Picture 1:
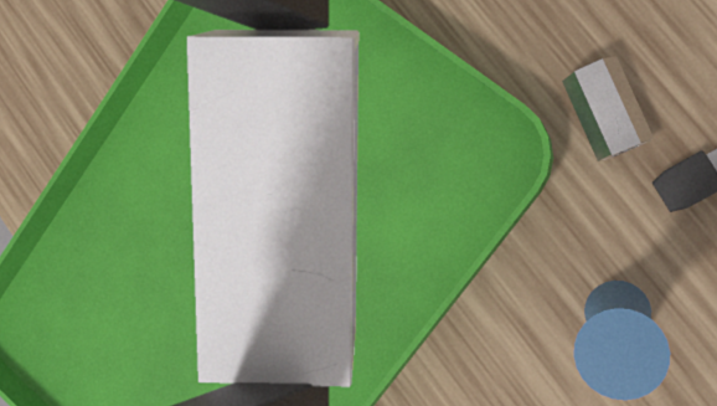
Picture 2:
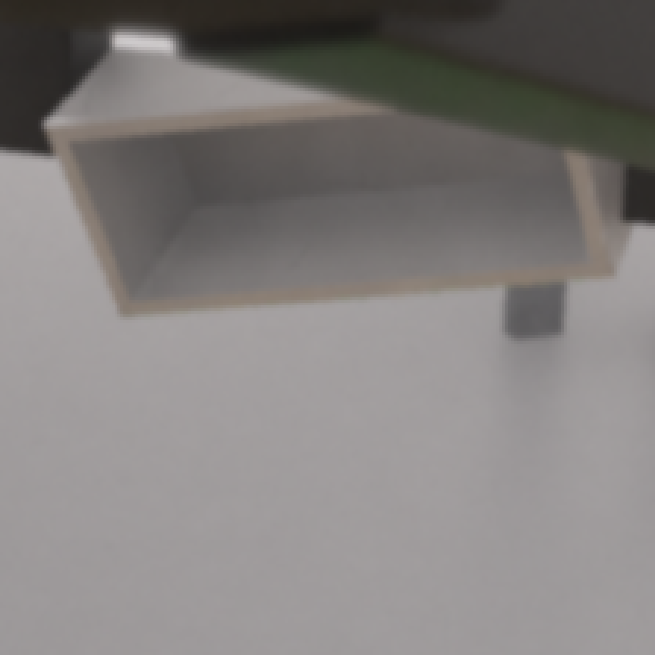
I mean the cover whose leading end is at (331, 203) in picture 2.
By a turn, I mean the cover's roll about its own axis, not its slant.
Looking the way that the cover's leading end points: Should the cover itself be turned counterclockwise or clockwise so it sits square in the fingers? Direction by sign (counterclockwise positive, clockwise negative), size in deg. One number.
13
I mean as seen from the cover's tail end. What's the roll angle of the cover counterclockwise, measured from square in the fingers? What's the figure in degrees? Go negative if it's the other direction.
-13
